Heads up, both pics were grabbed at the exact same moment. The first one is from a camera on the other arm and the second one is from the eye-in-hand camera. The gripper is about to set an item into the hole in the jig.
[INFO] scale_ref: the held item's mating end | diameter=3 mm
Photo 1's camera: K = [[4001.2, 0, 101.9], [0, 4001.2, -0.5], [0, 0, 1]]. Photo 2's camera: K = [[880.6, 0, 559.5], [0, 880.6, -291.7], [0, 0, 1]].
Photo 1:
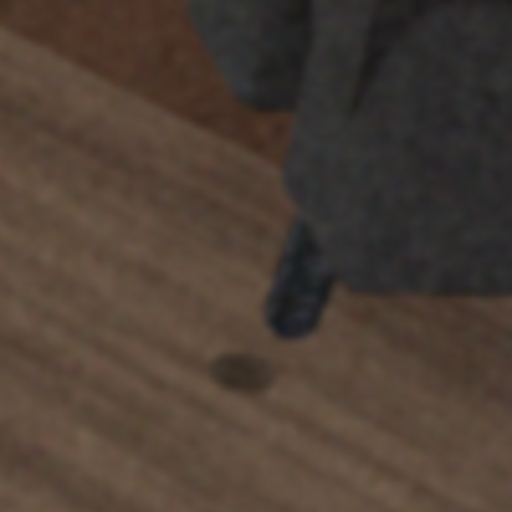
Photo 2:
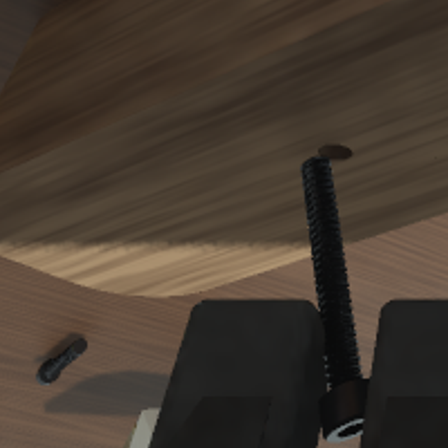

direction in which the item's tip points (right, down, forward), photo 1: [-0.17, 0.65, 0.74]
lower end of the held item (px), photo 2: [315, 162]
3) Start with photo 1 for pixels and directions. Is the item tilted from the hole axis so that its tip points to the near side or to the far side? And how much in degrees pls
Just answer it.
far side, 18.6 deg
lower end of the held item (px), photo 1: [290, 319]
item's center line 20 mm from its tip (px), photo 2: [347, 395]
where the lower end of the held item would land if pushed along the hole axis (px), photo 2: [320, 140]
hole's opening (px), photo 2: [335, 152]
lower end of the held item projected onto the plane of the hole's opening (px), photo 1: [284, 355]
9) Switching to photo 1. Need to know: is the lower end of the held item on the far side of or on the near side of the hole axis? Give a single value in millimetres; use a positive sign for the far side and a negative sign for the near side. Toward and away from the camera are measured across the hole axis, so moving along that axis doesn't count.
2.0
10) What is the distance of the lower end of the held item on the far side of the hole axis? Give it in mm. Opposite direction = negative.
2.0
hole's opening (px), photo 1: [242, 372]
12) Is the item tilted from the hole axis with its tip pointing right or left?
left
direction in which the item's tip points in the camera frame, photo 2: [-0.34, -0.59, 0.74]
